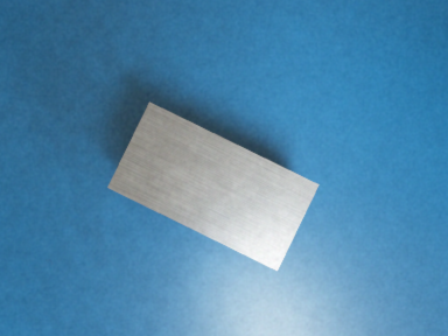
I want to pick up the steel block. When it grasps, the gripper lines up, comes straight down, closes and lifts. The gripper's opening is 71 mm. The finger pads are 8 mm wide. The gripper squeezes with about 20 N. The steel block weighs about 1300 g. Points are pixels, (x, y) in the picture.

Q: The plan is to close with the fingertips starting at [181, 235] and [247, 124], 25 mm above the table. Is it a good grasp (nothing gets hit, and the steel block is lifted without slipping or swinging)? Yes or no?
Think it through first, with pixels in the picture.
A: Way in: clear.
The fingers overlap it by 9 mm from their tips.
Width at the pads: 50 mm
Once gripped, the pads press on it about 5° from head-on.
Weight: about 1300 g
Center of mass: [210, 182], 1 mm horizontally from the middle of where it's gripped
The pads can hold that.
Answer: Yes
